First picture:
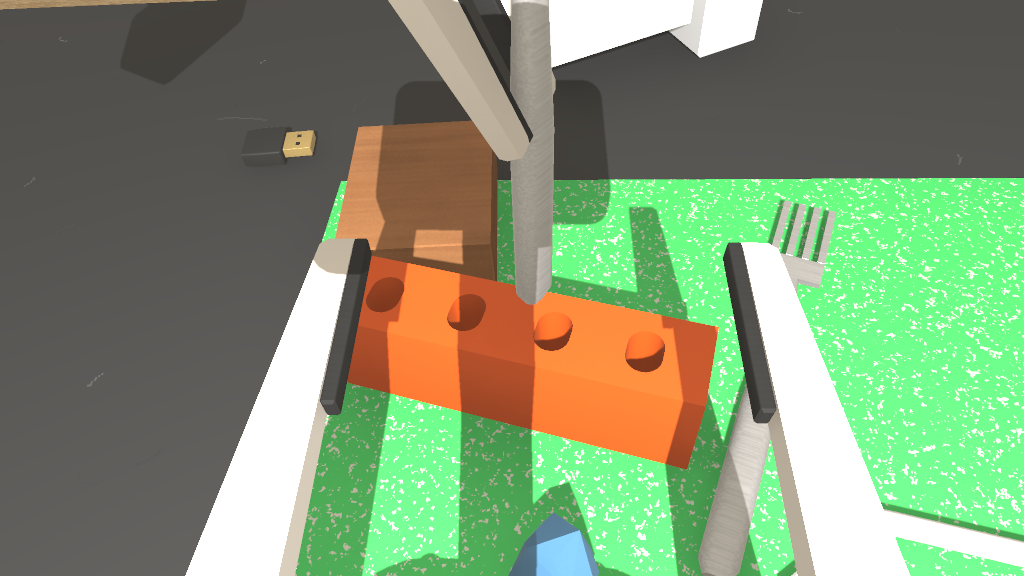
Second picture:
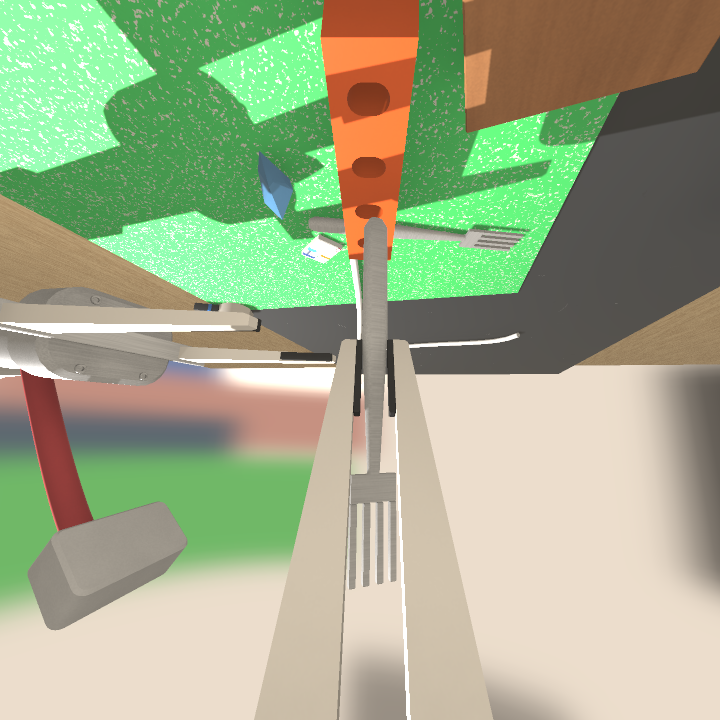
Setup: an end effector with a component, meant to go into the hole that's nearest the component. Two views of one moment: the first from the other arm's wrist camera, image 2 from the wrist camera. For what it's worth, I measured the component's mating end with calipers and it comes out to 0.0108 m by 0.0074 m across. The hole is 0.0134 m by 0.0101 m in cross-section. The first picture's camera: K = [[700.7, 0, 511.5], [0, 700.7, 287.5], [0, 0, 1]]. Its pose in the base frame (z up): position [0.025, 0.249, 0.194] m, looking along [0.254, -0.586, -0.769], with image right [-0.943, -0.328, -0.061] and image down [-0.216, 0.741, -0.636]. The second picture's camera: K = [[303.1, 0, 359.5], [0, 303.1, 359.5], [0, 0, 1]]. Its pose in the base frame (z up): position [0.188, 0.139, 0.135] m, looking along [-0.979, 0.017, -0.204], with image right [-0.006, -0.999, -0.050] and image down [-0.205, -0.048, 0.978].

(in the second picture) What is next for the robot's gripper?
Twist the component 22° anticlockwise, as seen from its tail end. Move the component 3 mm to the left and 6 mm further from the camera. Then guide it straight in.
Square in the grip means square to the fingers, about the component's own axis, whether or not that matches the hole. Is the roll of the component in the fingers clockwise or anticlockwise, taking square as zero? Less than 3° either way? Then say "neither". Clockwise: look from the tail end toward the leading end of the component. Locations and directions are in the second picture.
clockwise
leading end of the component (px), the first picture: [533, 296]
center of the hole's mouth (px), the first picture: [553, 331]
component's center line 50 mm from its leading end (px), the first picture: [532, 148]
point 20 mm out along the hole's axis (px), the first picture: [551, 284]
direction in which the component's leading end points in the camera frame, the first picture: [0.03, 0.65, 0.76]
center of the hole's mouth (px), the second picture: [369, 212]
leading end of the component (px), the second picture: [376, 220]
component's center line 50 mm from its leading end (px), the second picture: [374, 327]
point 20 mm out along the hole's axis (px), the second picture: [367, 249]
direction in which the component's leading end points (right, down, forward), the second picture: [0.02, -0.98, 0.18]
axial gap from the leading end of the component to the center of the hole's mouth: 9 mm
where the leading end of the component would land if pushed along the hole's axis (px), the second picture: [376, 202]
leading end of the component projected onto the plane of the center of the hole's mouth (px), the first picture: [535, 316]
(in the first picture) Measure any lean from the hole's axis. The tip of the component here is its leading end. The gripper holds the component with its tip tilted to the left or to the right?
The tip is tilted to the left.
